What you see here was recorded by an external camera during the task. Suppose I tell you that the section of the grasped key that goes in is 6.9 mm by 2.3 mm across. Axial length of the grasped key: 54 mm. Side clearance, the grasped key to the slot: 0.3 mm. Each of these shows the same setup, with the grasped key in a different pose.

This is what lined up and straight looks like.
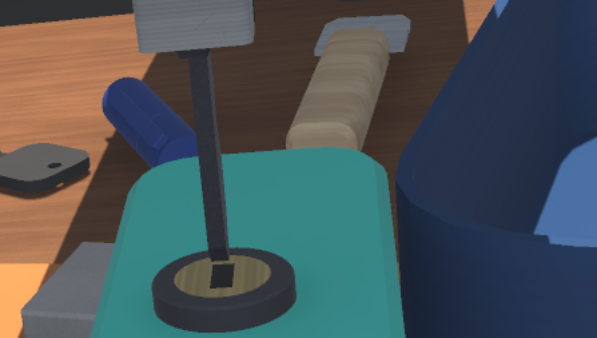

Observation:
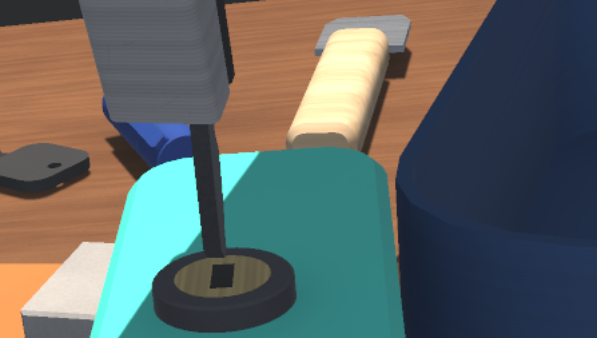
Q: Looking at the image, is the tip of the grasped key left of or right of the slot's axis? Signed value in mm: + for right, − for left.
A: 0
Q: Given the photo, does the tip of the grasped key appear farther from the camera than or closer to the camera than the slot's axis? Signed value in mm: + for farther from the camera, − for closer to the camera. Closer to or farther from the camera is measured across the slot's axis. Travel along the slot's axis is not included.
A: 2
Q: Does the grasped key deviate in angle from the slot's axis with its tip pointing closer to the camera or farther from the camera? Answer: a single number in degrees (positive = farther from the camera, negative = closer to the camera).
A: 12
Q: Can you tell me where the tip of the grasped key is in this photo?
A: [216, 253]
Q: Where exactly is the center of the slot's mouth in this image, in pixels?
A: [222, 276]

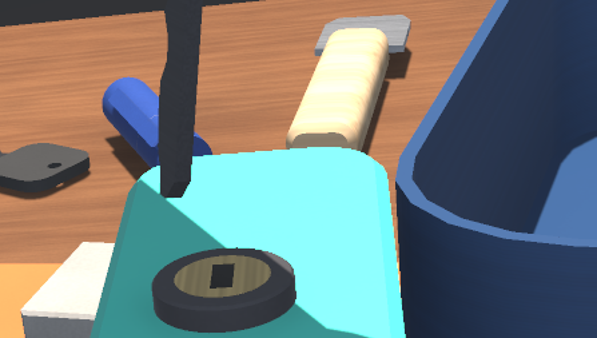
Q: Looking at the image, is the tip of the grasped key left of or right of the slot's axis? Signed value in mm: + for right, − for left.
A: -6
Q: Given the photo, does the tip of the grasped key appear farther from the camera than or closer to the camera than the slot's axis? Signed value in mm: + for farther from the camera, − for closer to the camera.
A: 2
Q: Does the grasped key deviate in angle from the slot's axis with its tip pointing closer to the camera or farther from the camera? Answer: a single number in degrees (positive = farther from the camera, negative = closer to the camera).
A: -4
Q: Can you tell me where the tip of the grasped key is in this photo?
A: [170, 195]
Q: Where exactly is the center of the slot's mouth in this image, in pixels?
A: [222, 276]

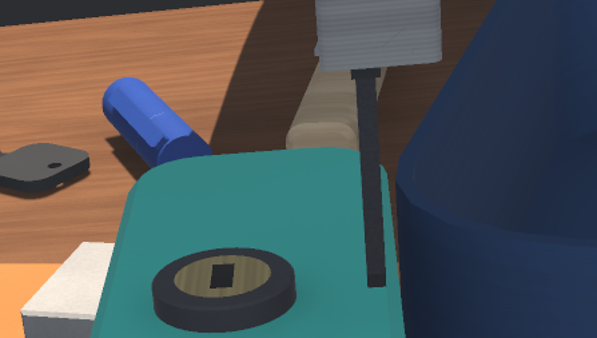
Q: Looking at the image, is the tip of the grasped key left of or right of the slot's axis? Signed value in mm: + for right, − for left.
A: 20
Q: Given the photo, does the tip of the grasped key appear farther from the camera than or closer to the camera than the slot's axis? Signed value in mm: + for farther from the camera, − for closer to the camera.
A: -7
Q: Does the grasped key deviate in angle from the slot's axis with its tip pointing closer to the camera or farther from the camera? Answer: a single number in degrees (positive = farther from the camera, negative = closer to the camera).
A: 0
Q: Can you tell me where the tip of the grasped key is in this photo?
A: [376, 283]
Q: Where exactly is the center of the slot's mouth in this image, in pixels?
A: [222, 276]
